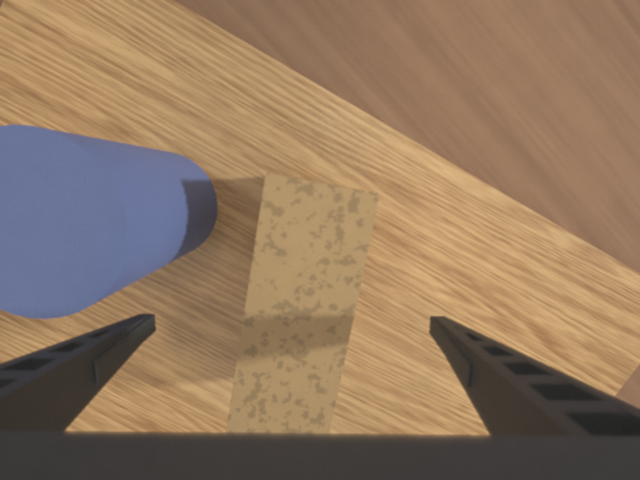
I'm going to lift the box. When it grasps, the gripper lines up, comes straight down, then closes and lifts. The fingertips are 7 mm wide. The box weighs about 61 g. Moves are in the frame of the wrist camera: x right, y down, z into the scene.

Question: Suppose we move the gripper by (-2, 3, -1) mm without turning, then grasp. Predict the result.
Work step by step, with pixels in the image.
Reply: Open fingertips: (149, 331) and (426, 333)
Their height above the table: 66 mm
Way in: clear.
Between the pads: nothing. They close 5 mm short of it.
Answer: The fingers miss it, and close on air.
